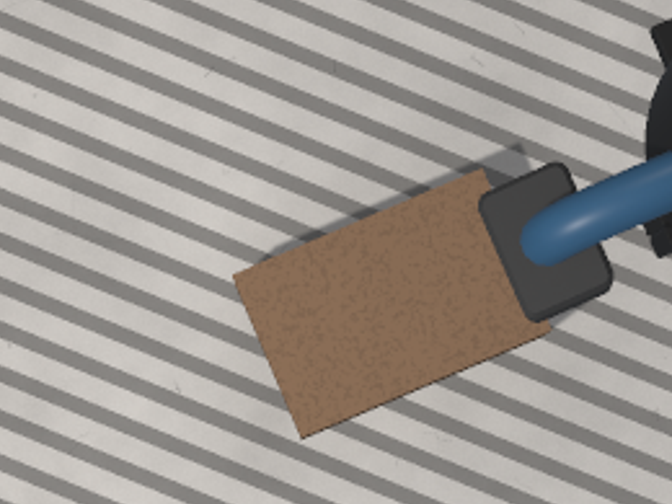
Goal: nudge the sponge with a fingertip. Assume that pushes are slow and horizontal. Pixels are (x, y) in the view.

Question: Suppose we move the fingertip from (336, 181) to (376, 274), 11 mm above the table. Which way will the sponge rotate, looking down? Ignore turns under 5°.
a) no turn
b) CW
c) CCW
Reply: a
